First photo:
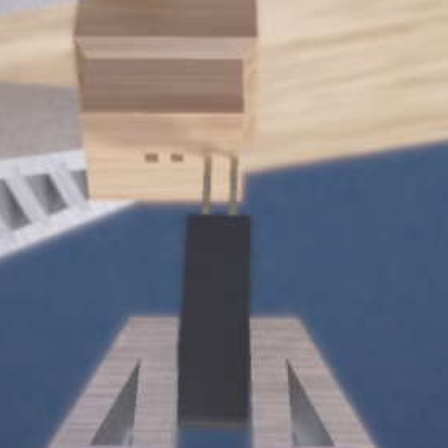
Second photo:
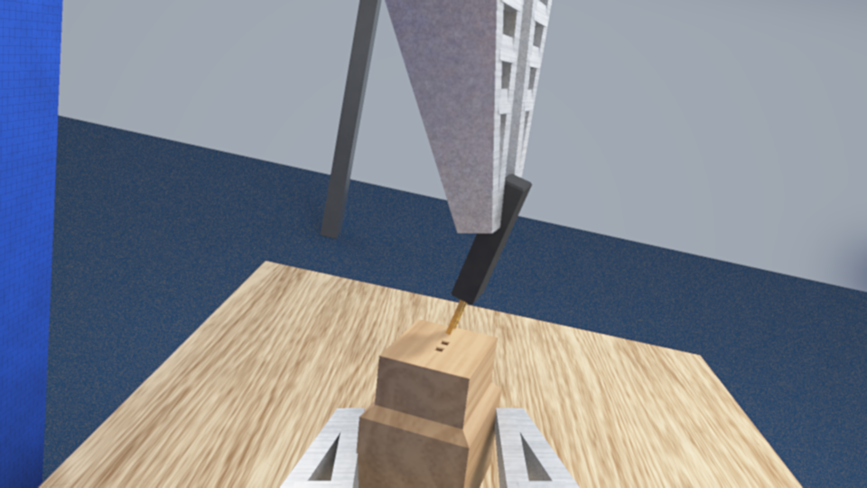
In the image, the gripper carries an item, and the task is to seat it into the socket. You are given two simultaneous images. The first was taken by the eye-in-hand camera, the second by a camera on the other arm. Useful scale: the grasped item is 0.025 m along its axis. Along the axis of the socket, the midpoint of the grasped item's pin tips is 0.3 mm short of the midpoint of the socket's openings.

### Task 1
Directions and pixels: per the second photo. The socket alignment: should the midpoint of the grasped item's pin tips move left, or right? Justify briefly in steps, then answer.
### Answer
Tip at (450, 330), socket at (441, 345)
Gap along the axis ≈ 0.3 mm
Pushed straight in, it lands at (450, 332)
Its miss has a component of 7.4 px right
Scale that way ≈ 6.77 px/mm
Offset = 7.4 / 6.77 = 1.1 mm
Answer: Left

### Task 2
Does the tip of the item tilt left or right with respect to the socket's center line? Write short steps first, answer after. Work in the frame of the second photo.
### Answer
Tip at (450, 330)
20 mm back along its center line: (502, 213)
If it were straight, that would be at (466, 201)
The difference has a component of 36.7 px right
At about 7.05 px/mm, that's 36.7 / 7.05 = 5.2 mm
Its back end leans asin(5.2 / 20) = 15° that way, so its tip points left
Answer: Left

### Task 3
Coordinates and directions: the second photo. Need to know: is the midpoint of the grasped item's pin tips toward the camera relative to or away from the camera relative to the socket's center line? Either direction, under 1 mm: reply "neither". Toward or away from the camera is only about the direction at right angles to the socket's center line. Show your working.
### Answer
The second photo: tip at (450, 330), socket at (441, 345)
The first photo: tip at (221, 158), socket at (163, 158)
Let g be the gap along the axis, d the offset away from the second photo's camera, and s the offset to the right in the second photo
s ≈ 1.1 mm
In the second photo it looks 2.5 mm out along the axis: 0.91 g + 0.4 d = 2.5
In the first photo it looks 5.6 mm across the axis (right is positive): 0.94 d + 0.33 s = 5.6
Solving: g = 0.3 mm, d = 5.6 mm
Answer: Away

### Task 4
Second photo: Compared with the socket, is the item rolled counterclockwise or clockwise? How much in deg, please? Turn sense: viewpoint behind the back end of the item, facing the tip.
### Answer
0 degrees

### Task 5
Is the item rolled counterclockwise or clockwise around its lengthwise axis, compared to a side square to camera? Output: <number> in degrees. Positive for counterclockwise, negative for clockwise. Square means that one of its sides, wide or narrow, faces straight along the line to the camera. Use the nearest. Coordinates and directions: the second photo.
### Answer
-8

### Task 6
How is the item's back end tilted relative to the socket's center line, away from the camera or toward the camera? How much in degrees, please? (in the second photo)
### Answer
Toward, 6 degrees

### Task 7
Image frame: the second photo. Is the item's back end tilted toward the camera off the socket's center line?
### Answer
Yes

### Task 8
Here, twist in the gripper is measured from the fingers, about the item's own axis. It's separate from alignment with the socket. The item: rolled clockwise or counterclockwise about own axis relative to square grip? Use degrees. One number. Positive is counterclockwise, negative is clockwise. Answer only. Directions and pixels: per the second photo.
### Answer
0
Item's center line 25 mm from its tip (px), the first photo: (211, 422)
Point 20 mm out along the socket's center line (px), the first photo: (154, 336)
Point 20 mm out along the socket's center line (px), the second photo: (457, 210)
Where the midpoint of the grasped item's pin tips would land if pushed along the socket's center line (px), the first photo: (221, 156)

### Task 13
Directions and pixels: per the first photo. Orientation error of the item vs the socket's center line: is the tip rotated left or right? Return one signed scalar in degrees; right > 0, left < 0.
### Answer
1
